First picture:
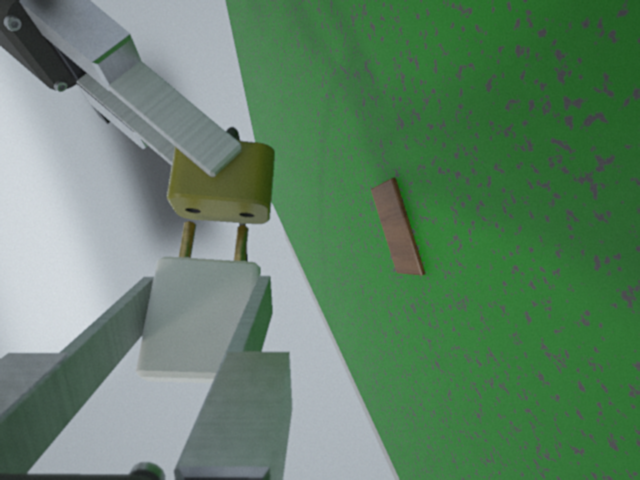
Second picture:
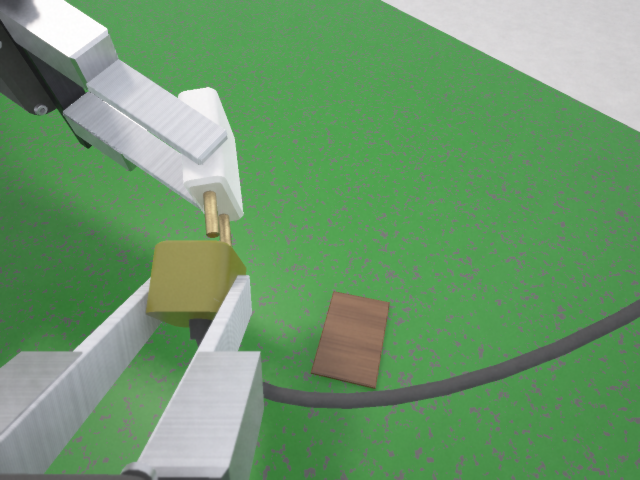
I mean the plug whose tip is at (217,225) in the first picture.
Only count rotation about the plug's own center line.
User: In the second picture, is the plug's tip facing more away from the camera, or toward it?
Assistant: Toward
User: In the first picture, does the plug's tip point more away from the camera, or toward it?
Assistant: Away
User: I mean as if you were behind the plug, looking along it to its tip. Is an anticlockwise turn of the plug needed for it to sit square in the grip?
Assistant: Yes
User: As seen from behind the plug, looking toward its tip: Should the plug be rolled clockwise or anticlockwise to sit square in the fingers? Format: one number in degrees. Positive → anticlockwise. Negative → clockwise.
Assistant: 10
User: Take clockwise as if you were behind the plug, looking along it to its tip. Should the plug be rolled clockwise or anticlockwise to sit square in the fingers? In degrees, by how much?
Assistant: 10° anticlockwise
